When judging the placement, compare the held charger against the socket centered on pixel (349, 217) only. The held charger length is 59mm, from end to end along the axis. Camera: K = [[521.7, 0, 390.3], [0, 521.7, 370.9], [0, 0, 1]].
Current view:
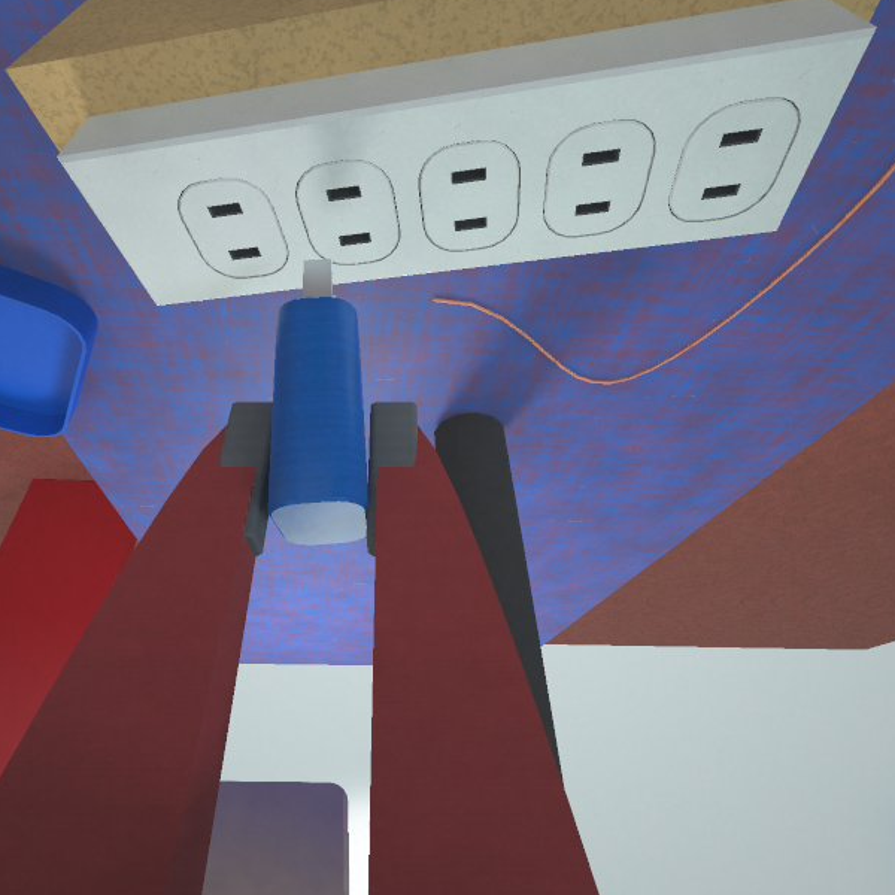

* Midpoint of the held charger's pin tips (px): (320, 279)
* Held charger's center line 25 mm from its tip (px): (321, 367)
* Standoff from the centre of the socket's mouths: 11.2 mm
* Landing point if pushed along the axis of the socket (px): (324, 250)
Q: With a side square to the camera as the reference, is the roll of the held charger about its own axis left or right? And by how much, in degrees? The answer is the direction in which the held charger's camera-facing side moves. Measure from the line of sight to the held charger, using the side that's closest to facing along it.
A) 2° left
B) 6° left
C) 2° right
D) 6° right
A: B
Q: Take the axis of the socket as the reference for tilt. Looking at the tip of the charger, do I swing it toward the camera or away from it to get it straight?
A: Away
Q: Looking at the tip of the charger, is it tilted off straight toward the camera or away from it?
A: Toward
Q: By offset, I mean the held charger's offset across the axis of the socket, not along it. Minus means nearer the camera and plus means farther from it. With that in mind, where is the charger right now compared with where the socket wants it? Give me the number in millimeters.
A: +10.6 mm
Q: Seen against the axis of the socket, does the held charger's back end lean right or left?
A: Right
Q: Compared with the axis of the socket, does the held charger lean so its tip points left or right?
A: Left
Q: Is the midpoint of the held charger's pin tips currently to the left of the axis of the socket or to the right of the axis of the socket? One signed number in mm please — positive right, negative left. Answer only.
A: -5.3
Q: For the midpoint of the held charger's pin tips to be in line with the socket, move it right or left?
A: Right
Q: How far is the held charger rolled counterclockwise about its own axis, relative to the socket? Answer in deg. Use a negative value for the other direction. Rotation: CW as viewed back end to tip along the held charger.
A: -9
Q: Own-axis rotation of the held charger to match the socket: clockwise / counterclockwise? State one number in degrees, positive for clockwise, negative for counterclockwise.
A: -9
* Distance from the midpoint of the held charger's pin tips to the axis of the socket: 11.9 mm
